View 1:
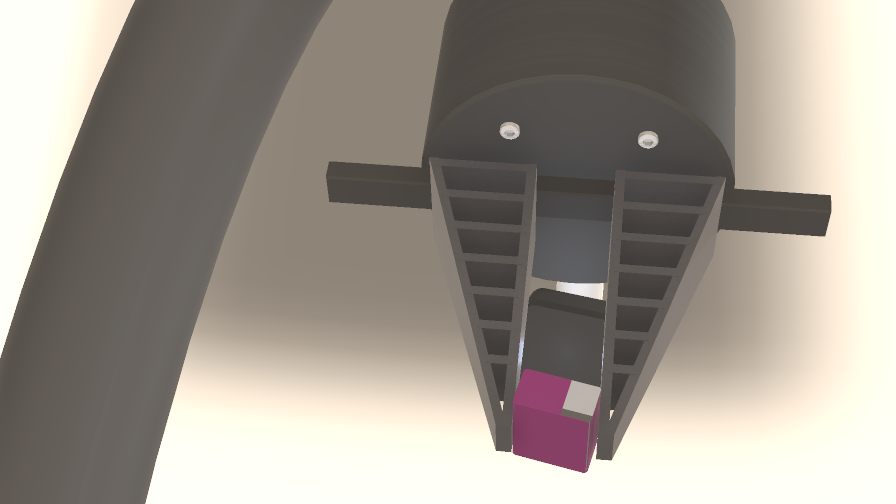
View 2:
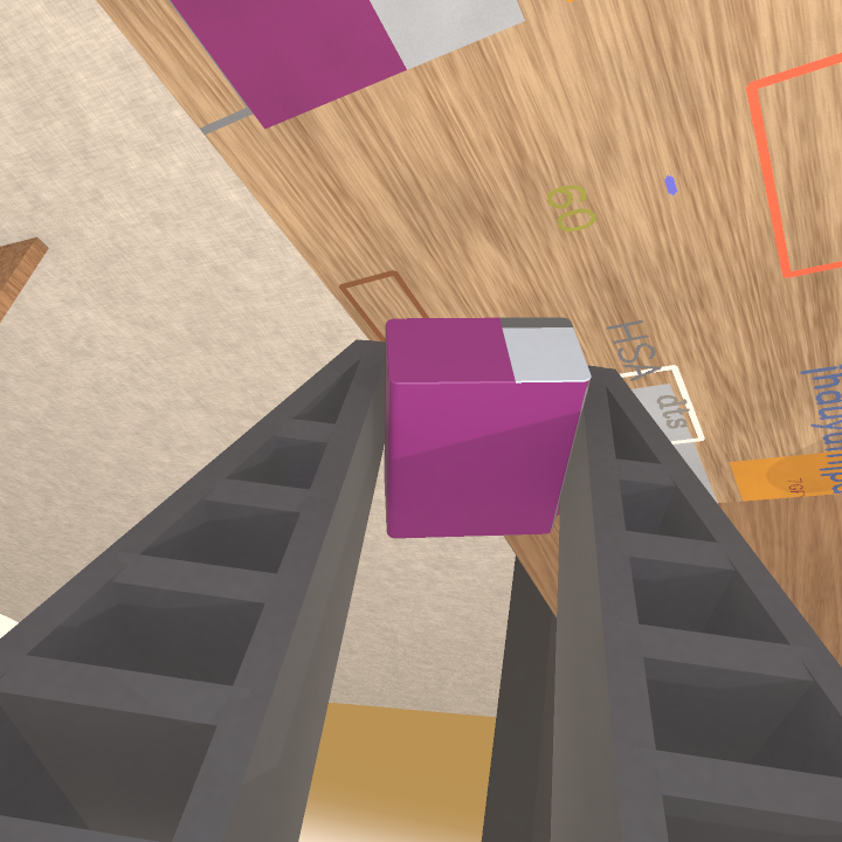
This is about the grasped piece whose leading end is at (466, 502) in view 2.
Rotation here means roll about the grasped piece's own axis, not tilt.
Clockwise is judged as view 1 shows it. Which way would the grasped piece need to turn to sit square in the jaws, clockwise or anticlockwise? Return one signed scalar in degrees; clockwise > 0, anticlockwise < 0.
-12
